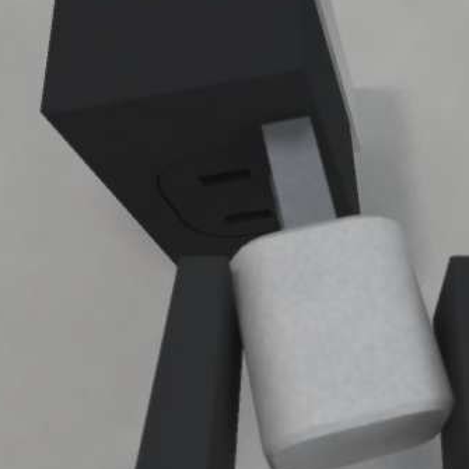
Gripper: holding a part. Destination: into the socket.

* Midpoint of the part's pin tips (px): (287, 147)
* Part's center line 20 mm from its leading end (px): (320, 279)
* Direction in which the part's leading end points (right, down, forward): [-0.23, -0.85, 0.48]
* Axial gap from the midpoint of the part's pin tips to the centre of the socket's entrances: 0.001 m
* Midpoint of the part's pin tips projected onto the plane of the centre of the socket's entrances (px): (287, 142)
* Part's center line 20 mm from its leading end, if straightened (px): (296, 281)
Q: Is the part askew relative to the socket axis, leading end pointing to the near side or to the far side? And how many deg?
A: 1 deg to the near side
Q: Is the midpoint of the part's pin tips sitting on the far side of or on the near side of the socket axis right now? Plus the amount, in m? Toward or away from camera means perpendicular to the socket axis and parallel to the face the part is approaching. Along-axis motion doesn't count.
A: 0.015 m to the near side
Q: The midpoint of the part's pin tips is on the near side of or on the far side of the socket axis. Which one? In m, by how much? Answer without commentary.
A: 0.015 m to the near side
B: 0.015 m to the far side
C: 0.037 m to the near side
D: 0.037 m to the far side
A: A
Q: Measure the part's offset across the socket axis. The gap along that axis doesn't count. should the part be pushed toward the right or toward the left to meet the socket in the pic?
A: toward the left
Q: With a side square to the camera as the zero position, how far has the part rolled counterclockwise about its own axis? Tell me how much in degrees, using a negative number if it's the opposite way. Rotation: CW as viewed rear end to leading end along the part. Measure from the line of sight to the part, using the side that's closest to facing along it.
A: -4
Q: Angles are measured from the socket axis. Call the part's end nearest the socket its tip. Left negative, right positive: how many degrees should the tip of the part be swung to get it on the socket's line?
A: 8°
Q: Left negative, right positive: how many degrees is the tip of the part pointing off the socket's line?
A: -8°
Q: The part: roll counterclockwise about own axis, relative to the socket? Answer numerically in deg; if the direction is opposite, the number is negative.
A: -10
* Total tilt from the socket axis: 8 deg
